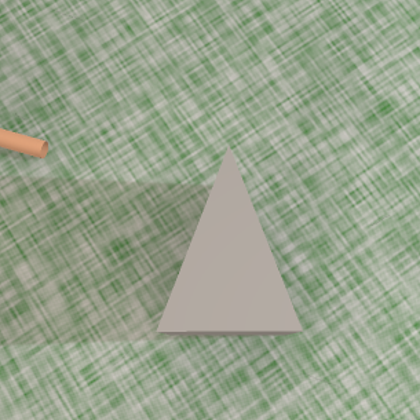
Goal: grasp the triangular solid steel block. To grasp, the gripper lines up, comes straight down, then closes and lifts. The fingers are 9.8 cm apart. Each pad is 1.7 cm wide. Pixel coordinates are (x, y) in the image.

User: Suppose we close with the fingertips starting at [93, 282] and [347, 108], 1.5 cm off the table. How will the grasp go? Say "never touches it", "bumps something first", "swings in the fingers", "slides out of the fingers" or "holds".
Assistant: holds
